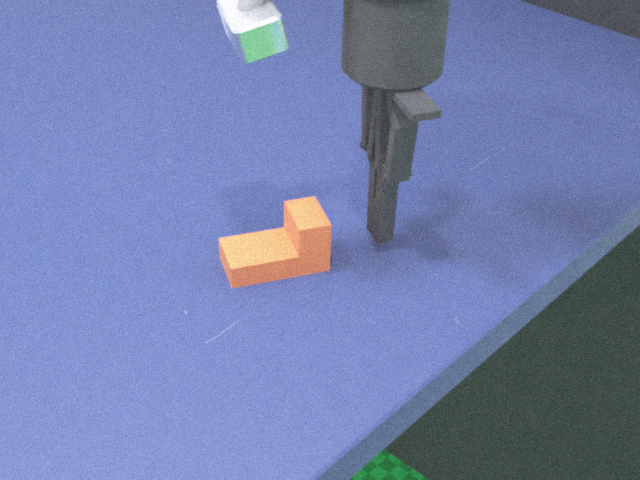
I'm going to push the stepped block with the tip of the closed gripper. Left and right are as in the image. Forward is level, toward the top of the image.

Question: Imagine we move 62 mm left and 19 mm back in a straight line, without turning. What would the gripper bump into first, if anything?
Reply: The stepped block
